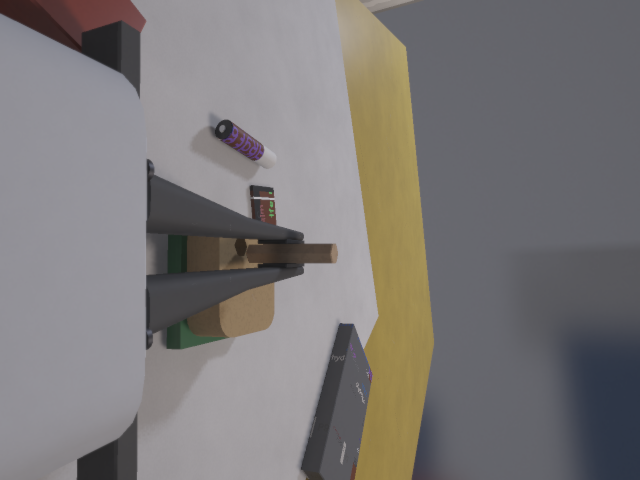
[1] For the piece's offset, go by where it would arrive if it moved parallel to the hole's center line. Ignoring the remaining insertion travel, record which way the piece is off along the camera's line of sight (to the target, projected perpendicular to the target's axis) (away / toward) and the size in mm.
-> Away, 3.3 mm
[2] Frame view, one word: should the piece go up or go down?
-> up
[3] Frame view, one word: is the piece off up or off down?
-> down
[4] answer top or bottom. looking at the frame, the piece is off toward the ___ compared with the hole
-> bottom
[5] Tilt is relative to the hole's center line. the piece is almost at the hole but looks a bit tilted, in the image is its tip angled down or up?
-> its tip is angled up.
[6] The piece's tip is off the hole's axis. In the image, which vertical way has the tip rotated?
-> Up
